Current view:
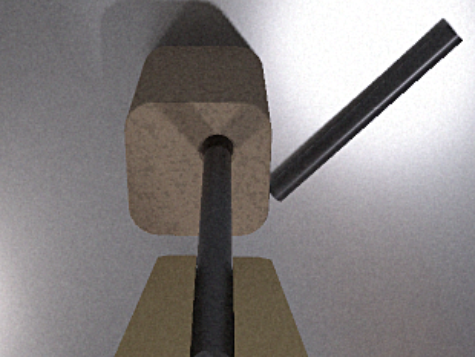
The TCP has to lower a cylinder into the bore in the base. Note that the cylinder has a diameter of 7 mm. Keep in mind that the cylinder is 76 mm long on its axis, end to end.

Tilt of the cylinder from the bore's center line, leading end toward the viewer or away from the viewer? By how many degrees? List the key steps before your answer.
Leading end at [217, 158]
50 mm back along its center line: [214, 272]
If it were straight, that would be at [214, 272]
The difference has a component of 0.0 px away from the viewer
At about 4.33 px/mm, that's 0.0 / 4.33 = 0.0 mm
Its rear end leans asin(0.0 / 50) = 0° that way
Final answer: 0°

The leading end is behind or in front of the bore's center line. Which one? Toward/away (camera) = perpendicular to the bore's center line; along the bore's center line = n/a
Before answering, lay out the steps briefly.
Leading end at [217, 158], bore at [217, 150]
Gap along the axis ≈ 3.1 mm
Pushed straight in, it lands at [217, 153]
Its miss has a component of 2.5 px away from the viewer
Scale that way ≈ 3.51 px/mm
Offset = 2.5 / 3.51 = 0.7 mm
Final answer: behind

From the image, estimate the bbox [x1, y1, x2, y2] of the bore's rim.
[201, 135, 233, 165]

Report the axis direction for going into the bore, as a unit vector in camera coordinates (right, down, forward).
[0.01, -0.44, 0.90]

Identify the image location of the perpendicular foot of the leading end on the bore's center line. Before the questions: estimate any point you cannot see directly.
[217, 155]
